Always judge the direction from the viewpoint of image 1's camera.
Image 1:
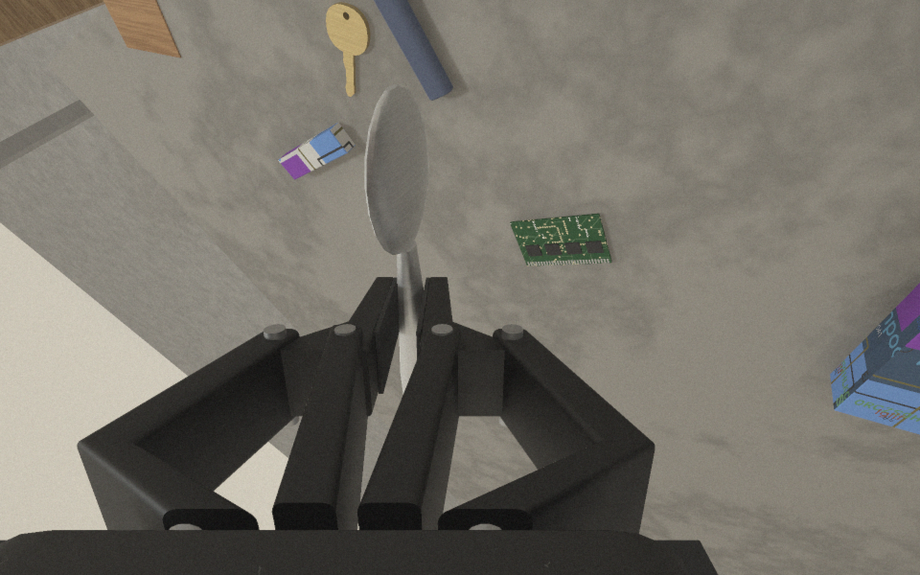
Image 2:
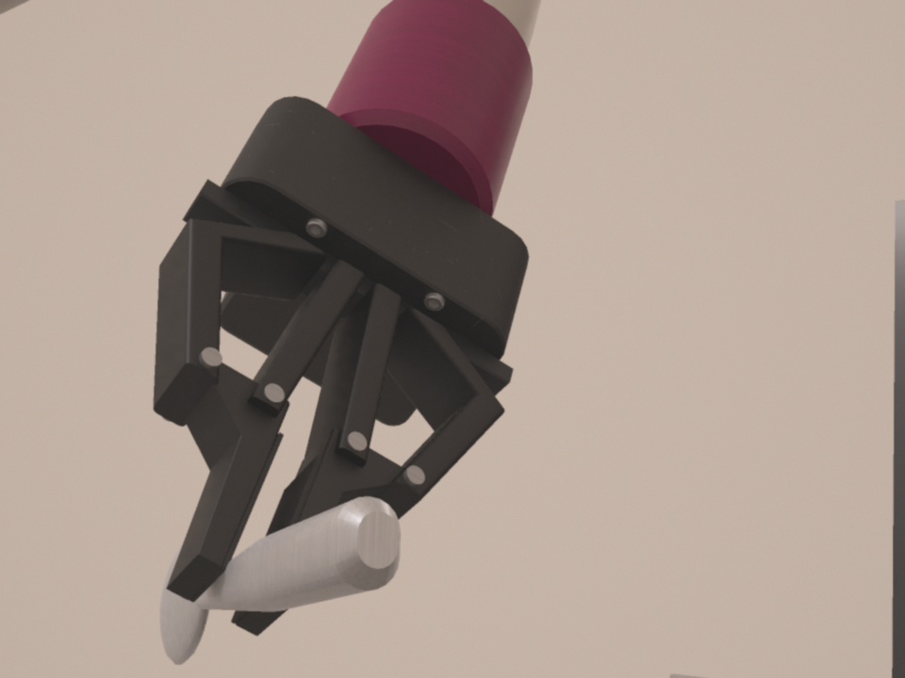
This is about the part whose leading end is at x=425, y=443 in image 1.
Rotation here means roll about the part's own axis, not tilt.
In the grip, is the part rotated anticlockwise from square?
no
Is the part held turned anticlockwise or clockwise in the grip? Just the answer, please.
clockwise
